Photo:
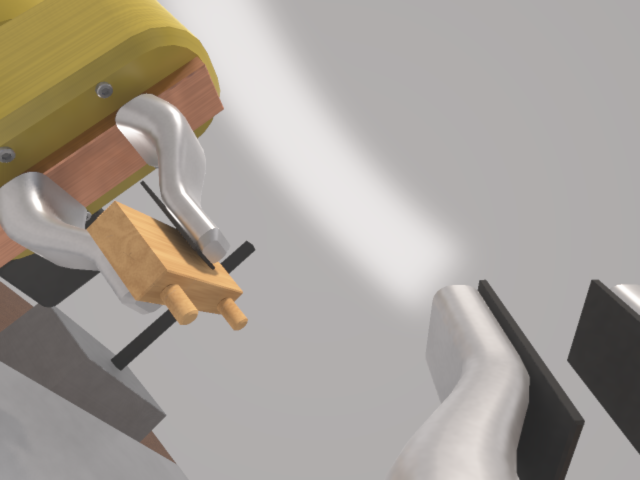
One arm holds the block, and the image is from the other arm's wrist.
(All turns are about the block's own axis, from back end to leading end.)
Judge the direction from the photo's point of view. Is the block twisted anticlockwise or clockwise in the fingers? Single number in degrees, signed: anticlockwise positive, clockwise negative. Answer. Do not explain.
14
